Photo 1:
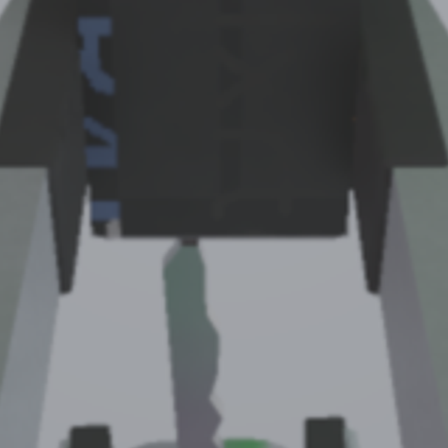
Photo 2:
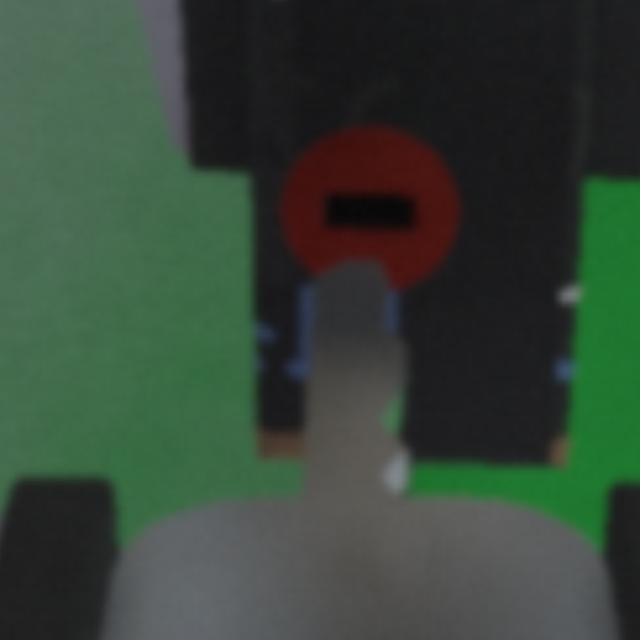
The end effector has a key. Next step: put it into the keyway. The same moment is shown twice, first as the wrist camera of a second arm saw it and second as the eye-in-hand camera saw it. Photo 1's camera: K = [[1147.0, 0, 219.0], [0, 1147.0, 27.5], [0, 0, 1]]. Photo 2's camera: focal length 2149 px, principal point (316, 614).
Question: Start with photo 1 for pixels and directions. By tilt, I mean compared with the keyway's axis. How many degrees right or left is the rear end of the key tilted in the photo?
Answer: 3° right.
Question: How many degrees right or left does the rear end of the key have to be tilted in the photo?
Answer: 3° left.
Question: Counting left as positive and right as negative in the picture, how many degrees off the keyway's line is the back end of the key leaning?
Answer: -3°
